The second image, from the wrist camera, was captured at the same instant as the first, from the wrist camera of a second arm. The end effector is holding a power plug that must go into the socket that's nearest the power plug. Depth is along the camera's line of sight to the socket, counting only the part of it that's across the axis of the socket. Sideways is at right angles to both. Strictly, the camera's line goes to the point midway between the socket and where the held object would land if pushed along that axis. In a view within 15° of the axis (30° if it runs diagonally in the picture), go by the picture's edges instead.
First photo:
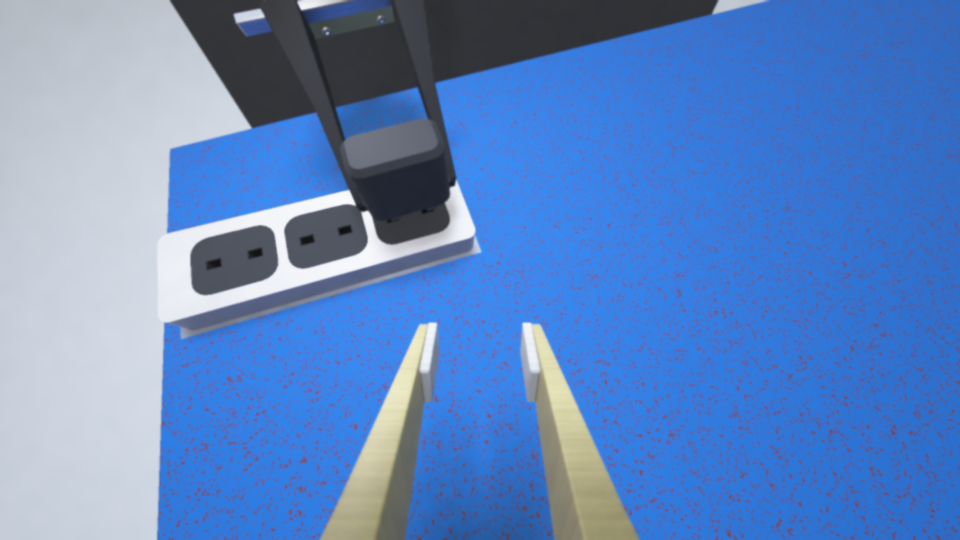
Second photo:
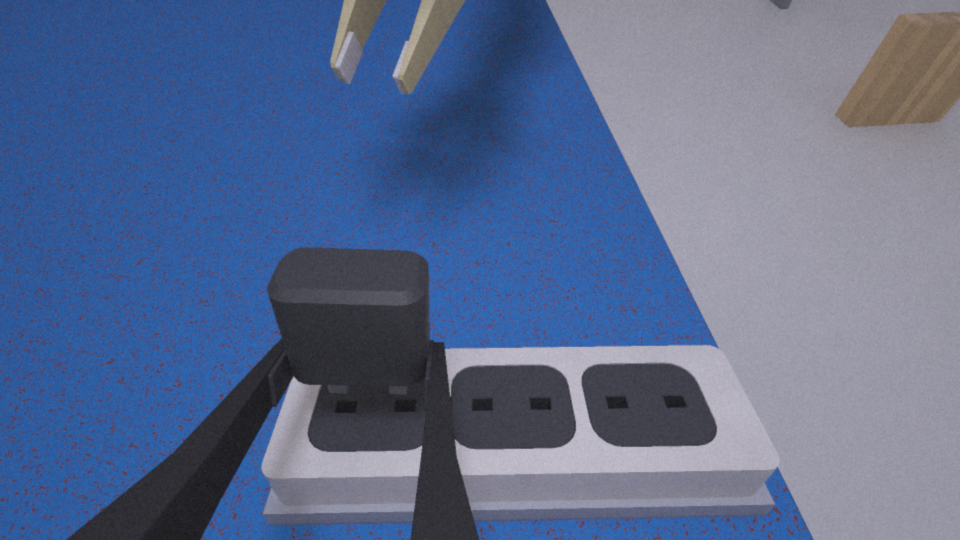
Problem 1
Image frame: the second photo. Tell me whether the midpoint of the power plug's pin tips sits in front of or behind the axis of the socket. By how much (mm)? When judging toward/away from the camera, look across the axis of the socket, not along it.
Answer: 3.9 mm behind
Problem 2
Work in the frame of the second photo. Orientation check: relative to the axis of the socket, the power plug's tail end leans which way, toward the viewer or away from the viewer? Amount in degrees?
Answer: 1° toward
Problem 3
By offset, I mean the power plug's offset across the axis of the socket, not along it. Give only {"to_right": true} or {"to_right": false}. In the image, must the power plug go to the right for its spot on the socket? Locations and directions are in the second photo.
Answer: {"to_right": true}
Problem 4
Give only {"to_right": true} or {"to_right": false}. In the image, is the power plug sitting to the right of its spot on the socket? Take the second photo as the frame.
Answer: {"to_right": false}
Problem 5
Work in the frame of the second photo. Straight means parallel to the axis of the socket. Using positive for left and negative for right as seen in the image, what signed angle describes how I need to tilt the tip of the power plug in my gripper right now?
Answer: -3°
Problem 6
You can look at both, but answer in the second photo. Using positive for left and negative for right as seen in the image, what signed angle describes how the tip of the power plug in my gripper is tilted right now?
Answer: 3°
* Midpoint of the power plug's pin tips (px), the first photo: (414, 212)
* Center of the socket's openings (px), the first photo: (410, 213)
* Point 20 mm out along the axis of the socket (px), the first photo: (405, 194)
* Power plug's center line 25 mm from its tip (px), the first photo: (406, 188)
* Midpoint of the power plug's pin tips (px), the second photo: (369, 390)
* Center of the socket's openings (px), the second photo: (375, 405)
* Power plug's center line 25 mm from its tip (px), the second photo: (362, 345)
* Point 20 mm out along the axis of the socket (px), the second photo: (367, 371)
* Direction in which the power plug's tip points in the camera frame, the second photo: [-0.05, 0.77, 0.64]
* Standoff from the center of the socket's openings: 5.1 mm
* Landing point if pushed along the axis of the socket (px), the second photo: (371, 398)
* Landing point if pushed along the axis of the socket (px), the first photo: (415, 216)
